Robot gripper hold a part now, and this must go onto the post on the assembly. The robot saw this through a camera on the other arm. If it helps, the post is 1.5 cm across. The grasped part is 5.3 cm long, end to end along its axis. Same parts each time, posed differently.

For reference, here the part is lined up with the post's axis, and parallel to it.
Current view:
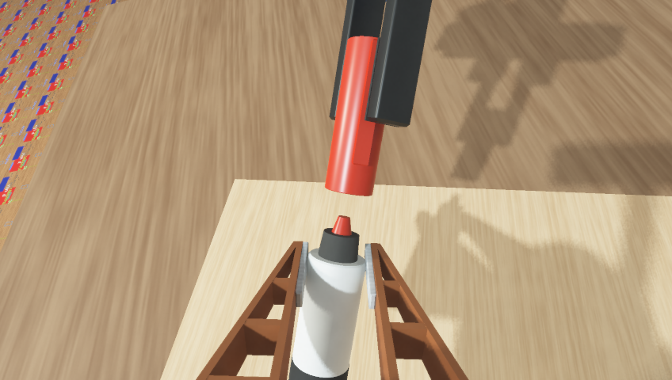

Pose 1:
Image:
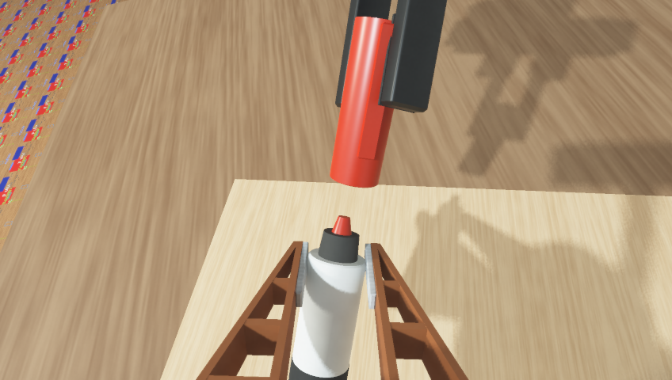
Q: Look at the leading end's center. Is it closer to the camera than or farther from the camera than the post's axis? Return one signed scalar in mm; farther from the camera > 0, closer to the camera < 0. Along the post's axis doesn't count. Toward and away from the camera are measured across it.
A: -2.1

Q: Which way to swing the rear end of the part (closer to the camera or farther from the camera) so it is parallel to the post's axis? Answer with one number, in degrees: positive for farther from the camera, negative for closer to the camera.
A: 11.9
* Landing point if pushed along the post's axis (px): (347, 218)
